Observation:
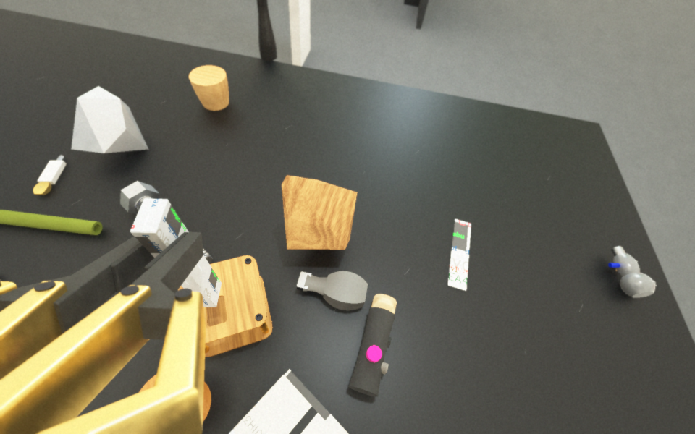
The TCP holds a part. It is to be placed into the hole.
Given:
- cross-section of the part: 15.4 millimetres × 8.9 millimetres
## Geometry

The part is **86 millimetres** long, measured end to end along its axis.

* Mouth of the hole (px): (216, 310)
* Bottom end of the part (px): (211, 294)
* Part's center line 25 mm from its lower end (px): (199, 278)
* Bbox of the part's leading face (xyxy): [201, 282, 221, 307]
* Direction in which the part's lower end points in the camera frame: [-0.09, 0.56, 0.83]
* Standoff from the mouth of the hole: 22.5 mm
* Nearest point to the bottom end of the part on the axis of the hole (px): (206, 299)
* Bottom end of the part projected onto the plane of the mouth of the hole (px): (220, 306)
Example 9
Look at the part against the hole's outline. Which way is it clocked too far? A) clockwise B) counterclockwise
A
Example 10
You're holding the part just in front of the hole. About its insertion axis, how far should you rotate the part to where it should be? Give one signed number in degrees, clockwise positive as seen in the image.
-18°
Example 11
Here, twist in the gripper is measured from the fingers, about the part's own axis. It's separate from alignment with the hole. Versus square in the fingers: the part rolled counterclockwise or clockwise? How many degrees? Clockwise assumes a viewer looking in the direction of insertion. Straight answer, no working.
3° counterclockwise
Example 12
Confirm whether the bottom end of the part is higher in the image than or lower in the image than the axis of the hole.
Higher
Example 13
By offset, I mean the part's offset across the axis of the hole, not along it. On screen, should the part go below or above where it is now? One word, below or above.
below
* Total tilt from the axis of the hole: 0°
